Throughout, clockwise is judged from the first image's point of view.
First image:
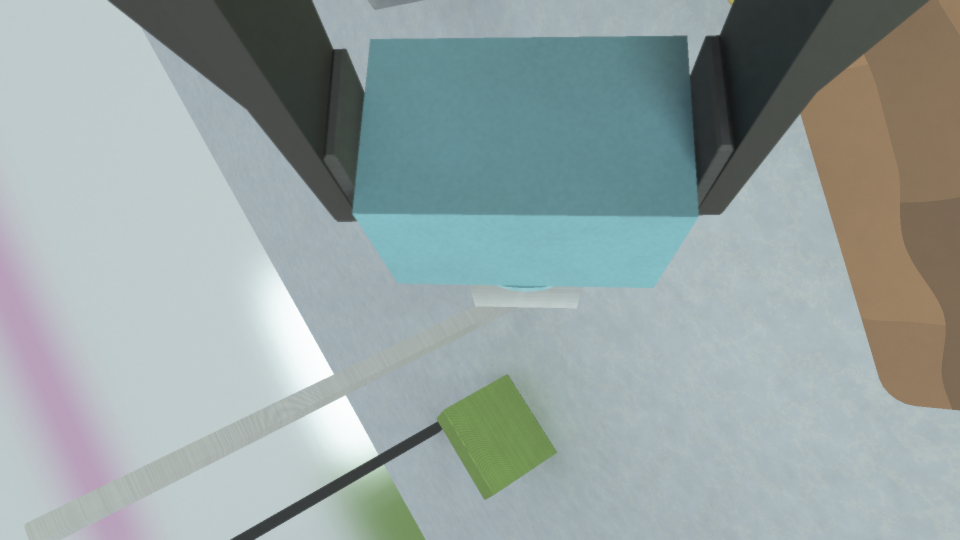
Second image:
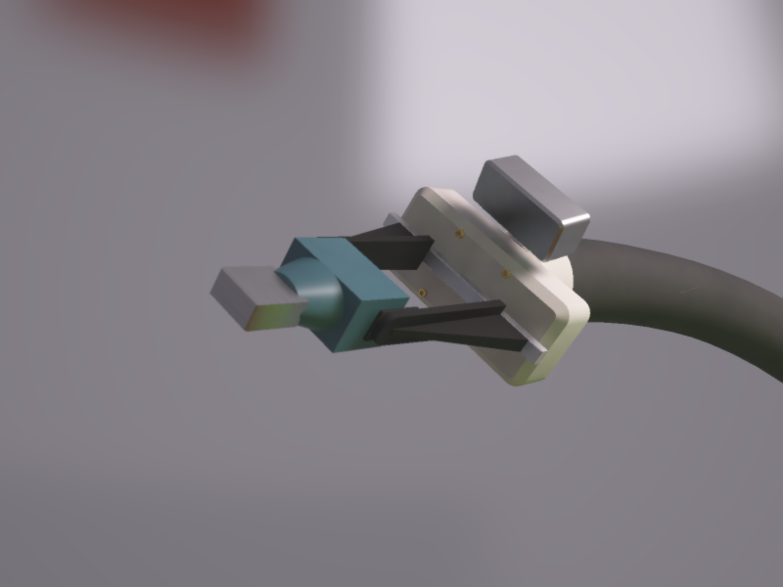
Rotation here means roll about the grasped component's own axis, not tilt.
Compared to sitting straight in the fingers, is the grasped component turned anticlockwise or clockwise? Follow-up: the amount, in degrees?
clockwise, 2°

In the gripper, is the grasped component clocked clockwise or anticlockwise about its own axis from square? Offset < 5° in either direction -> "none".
none
